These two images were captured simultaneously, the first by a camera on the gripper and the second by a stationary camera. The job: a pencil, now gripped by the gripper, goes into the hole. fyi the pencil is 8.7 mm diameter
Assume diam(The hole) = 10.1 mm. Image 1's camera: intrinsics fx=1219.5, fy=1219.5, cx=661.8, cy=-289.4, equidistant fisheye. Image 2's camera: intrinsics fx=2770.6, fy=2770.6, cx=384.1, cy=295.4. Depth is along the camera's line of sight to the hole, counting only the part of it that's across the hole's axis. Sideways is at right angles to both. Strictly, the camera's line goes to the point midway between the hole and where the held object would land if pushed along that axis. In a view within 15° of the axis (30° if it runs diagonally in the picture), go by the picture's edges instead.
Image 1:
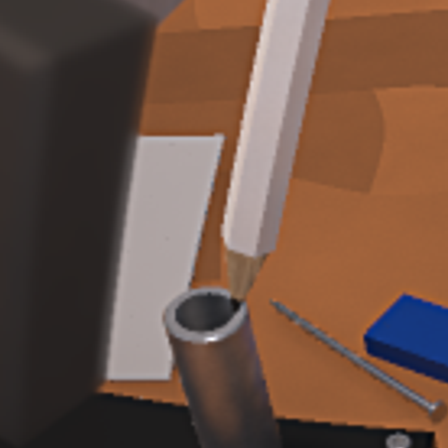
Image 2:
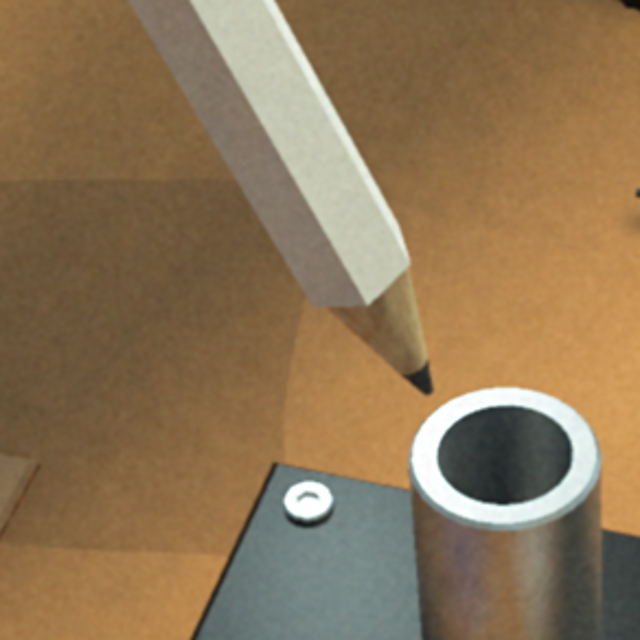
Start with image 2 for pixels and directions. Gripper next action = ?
Swing the pencil's tail end 19° to the right, pivoting on its leading end. Move the pencil 5 mm to the right and 4 mm nearer to the camera. Then guide it straight in.
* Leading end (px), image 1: [234, 311]
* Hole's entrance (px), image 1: [204, 312]
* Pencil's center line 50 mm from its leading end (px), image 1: [290, 35]
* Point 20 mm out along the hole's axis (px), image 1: [180, 213]
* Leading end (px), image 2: [428, 391]
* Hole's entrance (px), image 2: [504, 454]
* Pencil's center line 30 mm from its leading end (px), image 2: [265, 109]
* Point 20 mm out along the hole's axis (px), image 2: [496, 254]
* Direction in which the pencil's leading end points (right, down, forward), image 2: [0.37, 0.65, 0.67]
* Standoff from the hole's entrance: 3 mm
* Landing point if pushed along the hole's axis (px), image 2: [429, 417]
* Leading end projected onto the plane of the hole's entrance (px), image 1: [238, 324]
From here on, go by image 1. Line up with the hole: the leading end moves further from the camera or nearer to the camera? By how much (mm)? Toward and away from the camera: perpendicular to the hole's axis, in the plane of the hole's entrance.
Further, 5 mm
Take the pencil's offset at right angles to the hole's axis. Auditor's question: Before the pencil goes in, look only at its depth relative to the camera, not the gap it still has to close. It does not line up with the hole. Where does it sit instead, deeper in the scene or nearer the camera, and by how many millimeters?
Nearer the camera, 5 mm
